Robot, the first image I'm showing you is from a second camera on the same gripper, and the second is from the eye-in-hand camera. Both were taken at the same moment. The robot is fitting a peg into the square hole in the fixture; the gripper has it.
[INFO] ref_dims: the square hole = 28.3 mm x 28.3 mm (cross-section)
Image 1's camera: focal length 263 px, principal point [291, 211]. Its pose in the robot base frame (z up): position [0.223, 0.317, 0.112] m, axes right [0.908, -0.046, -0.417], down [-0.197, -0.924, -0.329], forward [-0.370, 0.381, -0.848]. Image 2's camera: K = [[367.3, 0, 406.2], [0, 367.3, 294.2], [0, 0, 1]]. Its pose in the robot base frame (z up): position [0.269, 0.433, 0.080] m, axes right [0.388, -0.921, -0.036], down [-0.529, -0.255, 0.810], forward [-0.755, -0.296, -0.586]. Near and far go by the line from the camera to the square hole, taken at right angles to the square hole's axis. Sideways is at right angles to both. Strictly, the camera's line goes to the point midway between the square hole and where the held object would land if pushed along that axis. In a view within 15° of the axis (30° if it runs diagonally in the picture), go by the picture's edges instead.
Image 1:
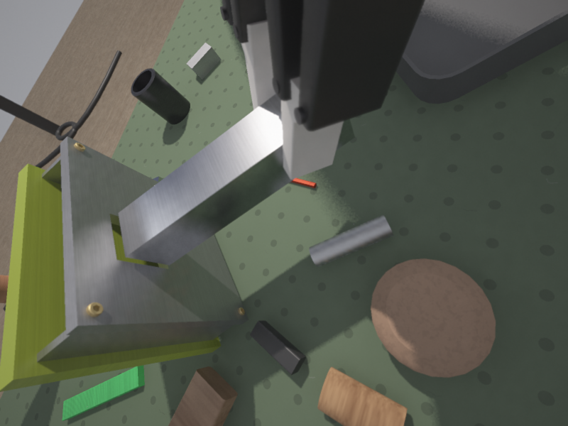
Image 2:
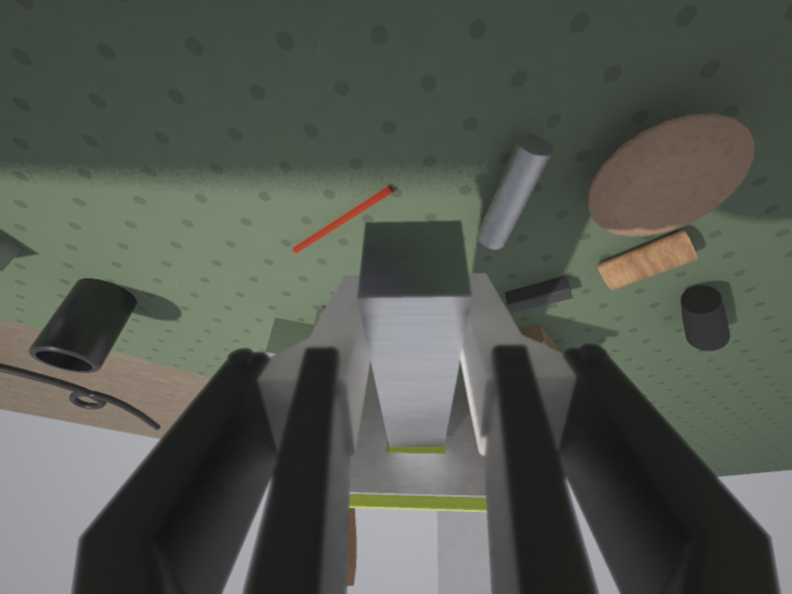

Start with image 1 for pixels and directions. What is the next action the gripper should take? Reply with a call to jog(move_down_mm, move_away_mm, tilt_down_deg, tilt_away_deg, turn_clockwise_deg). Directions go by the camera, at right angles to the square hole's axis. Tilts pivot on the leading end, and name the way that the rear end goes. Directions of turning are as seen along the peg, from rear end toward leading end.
jog(-0.7, -0.7, -4, 1, 2)
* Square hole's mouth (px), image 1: [140, 242]
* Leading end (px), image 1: [144, 240]
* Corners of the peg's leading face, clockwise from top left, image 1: [118, 212], [160, 226], [169, 265], [125, 257]
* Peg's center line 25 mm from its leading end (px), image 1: [181, 213]
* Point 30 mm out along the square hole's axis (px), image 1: [182, 206]
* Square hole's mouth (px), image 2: [416, 423]
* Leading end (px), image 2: [416, 419]
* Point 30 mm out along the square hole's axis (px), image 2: [411, 402]
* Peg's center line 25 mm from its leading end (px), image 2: [415, 400]
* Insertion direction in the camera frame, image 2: [0.09, 0.59, 0.81]
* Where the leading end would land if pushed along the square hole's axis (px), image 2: [416, 421]
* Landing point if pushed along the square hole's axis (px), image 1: [141, 242]

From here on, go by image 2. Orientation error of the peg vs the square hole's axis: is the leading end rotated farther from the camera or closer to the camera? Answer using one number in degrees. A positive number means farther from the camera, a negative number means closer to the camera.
-1

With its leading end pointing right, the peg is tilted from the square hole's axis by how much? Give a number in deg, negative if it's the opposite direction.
-4

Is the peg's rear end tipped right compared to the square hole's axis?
Yes
